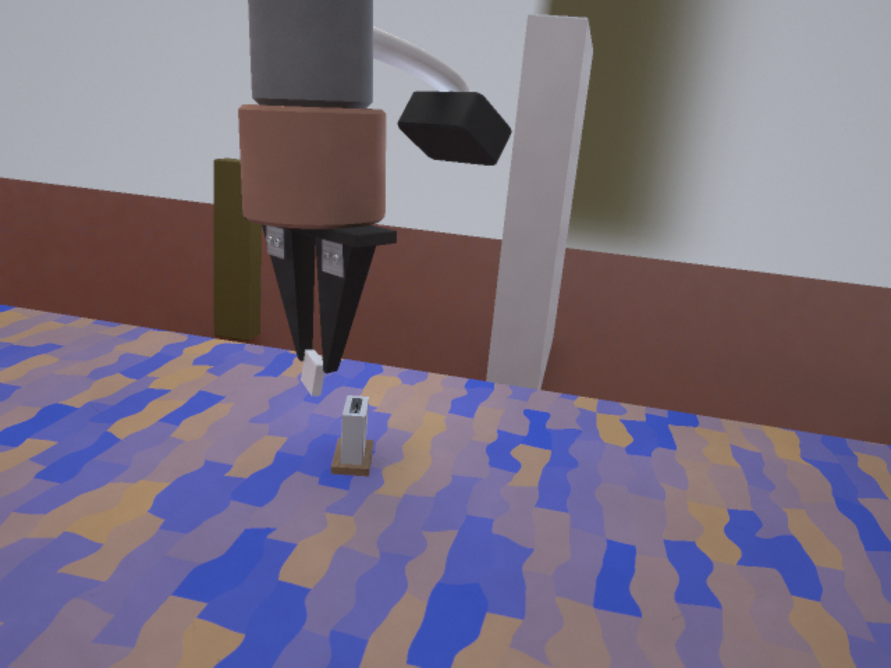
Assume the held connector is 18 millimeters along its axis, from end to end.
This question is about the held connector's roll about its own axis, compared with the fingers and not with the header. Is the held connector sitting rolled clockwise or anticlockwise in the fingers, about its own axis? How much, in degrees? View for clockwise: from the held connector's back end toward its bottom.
Clockwise, 16 degrees

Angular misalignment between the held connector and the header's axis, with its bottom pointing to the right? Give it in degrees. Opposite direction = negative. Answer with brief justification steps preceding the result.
Bottom at (310, 388)
10 mm back along its center line: (313, 370)
If it were straight, that would be at (311, 370)
The difference has a component of 2.2 px to the right
At about 1.92 px/mm, that's 2.2 / 1.92 = 1.1 mm
Its back end leans asin(1.1 / 10) = 6° that way, so its bottom points to the left
Final answer: -6

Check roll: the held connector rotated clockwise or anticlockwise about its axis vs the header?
Anticlockwise
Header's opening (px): (356, 405)
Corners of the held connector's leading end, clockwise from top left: (300, 380), (309, 380), (320, 396), (311, 396)
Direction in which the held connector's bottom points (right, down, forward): [-0.20, 0.94, 0.28]
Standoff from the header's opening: 8.3 mm
